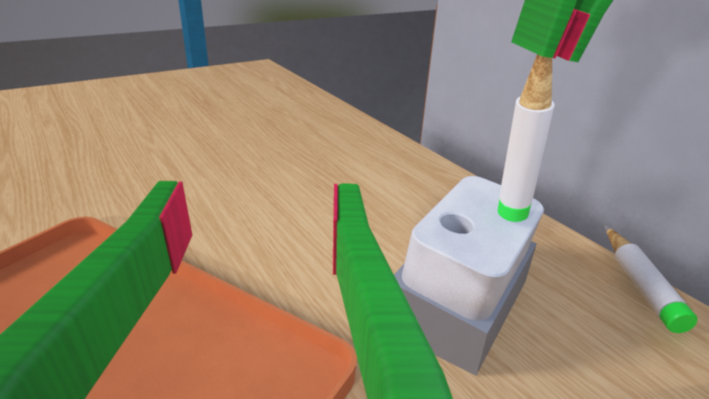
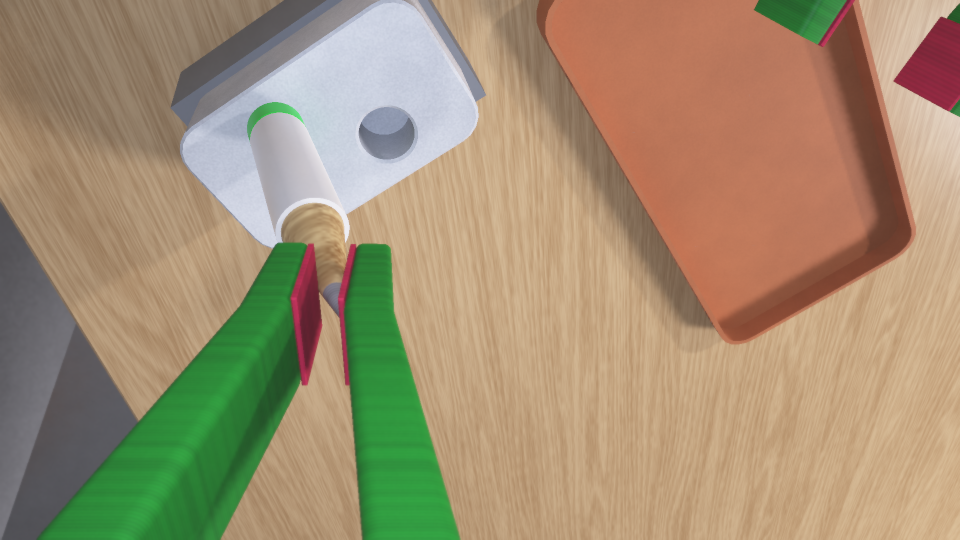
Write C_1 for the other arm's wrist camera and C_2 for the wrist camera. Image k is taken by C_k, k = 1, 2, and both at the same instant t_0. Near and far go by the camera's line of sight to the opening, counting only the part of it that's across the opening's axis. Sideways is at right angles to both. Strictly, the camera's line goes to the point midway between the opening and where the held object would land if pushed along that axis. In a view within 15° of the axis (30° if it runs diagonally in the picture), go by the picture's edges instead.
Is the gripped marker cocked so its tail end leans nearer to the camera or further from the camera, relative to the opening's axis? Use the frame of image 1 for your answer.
nearer
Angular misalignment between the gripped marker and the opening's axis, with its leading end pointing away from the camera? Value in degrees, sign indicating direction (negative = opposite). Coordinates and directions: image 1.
8.8
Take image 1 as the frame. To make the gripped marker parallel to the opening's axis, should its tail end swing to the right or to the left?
right
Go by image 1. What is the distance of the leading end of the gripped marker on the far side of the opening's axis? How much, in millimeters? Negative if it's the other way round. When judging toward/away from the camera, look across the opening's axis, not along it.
21.1
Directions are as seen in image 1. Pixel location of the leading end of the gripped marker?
(512, 213)
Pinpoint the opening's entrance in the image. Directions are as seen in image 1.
(456, 222)
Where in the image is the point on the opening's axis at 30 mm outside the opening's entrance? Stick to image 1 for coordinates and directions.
(471, 173)
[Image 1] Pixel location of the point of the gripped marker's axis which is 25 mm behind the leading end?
(520, 176)
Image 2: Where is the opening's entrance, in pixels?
(386, 135)
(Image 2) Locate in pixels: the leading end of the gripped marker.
(275, 128)
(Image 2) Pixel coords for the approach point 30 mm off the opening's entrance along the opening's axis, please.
(392, 176)
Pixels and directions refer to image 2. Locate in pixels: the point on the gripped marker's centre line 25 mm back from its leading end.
(287, 160)
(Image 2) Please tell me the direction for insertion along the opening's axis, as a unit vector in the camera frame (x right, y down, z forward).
[-0.16, -0.54, 0.83]
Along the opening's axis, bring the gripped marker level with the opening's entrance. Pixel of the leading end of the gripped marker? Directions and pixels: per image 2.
(276, 124)
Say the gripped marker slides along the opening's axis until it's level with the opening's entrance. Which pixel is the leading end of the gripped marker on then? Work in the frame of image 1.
(511, 217)
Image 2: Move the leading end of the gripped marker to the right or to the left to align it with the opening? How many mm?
33.3 mm right
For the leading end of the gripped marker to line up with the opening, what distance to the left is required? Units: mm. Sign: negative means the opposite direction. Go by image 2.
-33.3
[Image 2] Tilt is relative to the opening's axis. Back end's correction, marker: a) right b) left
b
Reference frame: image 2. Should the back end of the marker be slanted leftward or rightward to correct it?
It should be slanted leftward.
